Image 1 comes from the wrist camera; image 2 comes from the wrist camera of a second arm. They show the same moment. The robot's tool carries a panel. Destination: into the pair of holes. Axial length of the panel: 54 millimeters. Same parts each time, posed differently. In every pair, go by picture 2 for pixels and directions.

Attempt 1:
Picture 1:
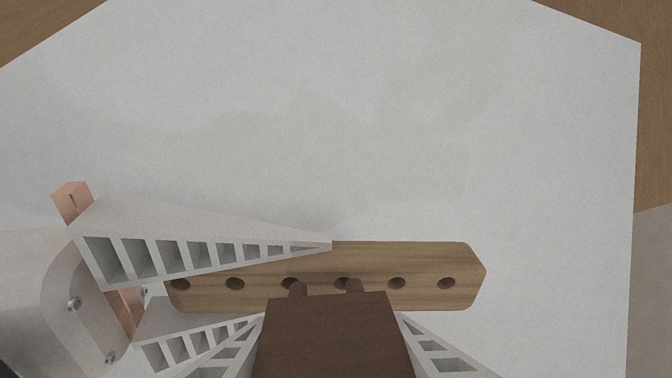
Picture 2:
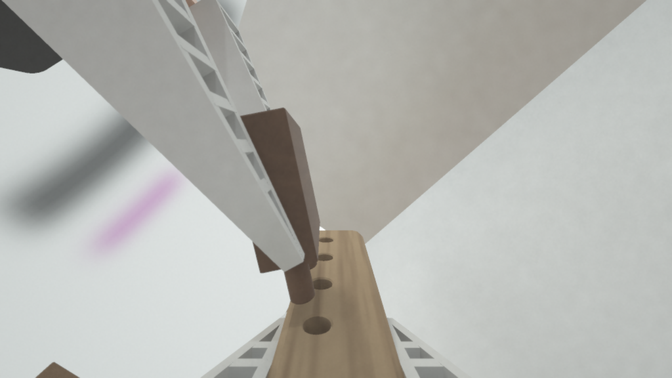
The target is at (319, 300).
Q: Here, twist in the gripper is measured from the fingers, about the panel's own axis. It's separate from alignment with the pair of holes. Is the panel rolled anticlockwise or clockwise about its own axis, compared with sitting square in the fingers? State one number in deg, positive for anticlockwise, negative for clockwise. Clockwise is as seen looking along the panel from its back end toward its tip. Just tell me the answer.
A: 0
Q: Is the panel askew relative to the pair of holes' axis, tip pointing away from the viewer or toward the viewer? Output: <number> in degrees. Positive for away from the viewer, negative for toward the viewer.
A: -3
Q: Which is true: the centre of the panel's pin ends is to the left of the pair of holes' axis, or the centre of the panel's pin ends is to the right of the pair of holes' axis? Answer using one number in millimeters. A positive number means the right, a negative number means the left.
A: -4
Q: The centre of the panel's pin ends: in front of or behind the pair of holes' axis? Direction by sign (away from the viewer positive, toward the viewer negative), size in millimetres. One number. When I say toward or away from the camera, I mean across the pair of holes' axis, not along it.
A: 4

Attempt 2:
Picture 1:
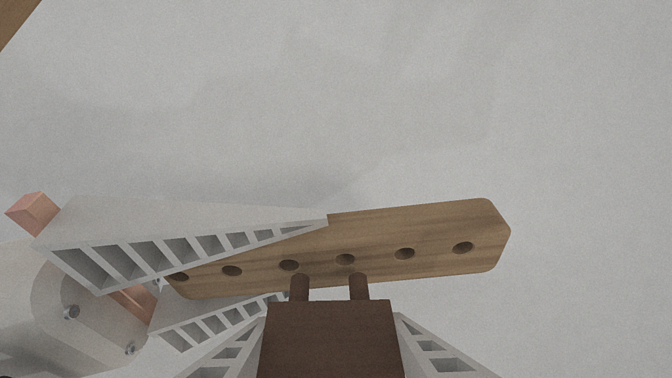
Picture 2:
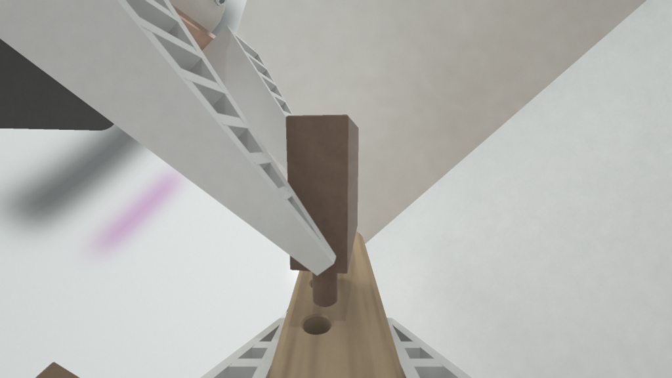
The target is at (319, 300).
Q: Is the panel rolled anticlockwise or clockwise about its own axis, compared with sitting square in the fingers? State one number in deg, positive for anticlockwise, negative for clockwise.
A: -1
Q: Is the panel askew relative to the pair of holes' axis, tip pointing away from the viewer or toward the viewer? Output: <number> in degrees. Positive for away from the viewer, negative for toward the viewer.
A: 0
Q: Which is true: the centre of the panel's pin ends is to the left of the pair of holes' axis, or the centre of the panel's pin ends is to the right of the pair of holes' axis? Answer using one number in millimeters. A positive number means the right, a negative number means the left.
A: 4
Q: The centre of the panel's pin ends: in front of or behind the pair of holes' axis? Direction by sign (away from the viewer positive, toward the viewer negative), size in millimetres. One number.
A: 4

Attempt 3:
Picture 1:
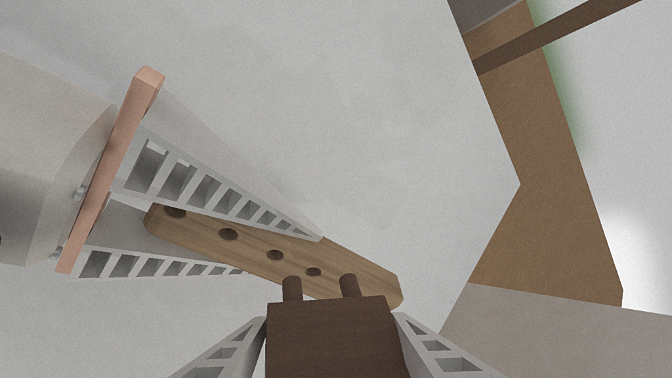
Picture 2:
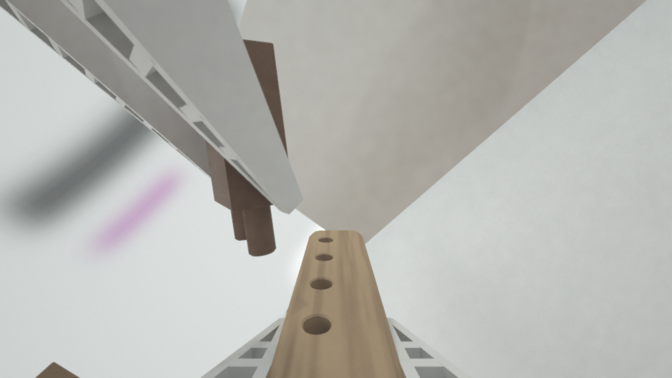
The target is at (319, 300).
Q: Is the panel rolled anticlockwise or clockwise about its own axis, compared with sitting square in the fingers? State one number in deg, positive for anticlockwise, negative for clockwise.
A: -10
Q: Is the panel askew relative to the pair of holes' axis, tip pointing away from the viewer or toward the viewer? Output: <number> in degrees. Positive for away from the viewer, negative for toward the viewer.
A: -5
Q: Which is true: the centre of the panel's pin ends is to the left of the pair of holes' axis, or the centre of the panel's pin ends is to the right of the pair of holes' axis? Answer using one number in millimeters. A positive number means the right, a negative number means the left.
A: -21

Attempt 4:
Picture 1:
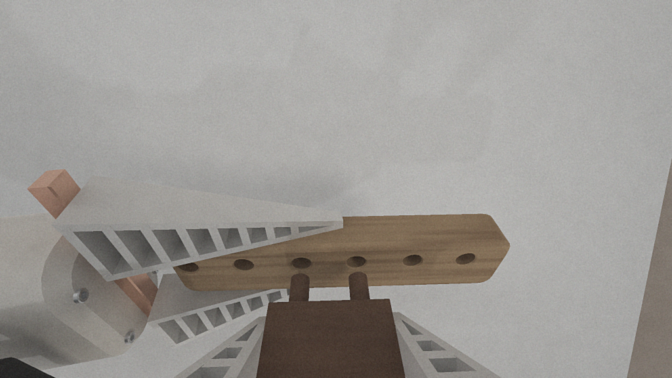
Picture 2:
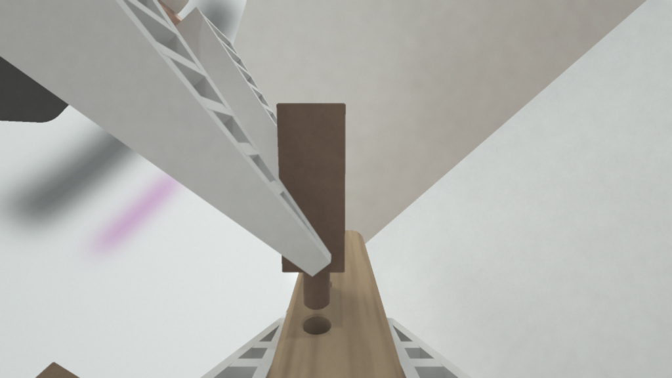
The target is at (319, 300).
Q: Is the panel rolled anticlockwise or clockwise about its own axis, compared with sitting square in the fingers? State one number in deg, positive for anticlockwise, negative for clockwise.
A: 0
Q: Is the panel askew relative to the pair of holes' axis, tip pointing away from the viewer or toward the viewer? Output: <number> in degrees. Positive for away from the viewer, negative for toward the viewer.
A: 0
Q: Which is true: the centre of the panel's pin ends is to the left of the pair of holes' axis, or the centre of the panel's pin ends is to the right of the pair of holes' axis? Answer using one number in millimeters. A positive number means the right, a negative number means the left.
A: 0
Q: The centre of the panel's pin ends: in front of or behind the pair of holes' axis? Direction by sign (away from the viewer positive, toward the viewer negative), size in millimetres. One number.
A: 0
